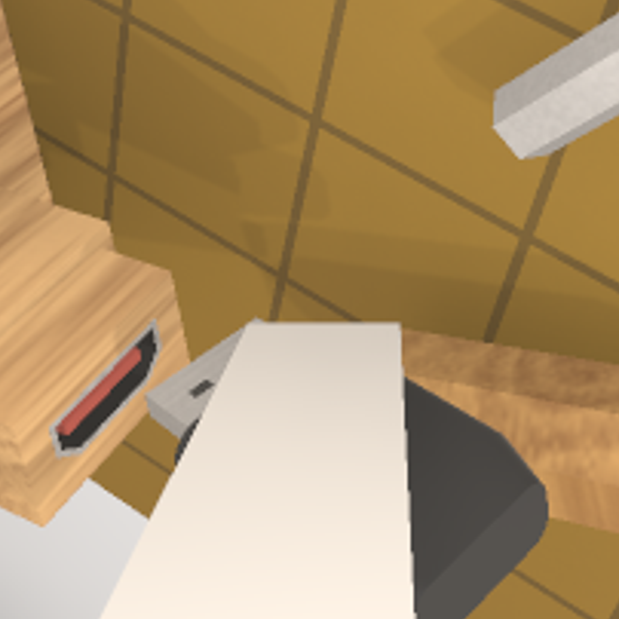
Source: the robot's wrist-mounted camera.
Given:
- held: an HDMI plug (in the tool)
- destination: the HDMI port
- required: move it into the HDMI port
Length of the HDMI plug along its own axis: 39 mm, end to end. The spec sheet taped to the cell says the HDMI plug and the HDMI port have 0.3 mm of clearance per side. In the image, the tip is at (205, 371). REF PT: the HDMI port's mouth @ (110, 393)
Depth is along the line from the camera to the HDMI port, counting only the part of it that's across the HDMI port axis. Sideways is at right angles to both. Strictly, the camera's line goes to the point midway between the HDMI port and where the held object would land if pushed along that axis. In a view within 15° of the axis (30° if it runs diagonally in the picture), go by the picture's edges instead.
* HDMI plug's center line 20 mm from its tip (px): (333, 459)
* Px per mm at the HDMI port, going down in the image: 10.7
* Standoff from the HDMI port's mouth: 8.4 mm
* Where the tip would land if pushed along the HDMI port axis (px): (141, 347)
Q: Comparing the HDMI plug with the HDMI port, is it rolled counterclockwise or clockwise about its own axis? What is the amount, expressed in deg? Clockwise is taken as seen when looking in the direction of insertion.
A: Clockwise, 2°
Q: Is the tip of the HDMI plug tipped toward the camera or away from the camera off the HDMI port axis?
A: Away
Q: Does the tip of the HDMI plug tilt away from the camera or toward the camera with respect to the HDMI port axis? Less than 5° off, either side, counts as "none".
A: Away
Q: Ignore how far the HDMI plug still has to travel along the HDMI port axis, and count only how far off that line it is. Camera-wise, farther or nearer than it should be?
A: Farther
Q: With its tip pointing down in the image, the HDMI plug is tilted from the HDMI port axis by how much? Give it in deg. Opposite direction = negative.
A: -10
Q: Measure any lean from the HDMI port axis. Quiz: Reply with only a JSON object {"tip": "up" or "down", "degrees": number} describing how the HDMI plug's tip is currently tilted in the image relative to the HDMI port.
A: {"tip": "up", "degrees": 10}
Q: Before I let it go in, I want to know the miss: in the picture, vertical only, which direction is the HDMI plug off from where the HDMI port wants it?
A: Up
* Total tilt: 17°
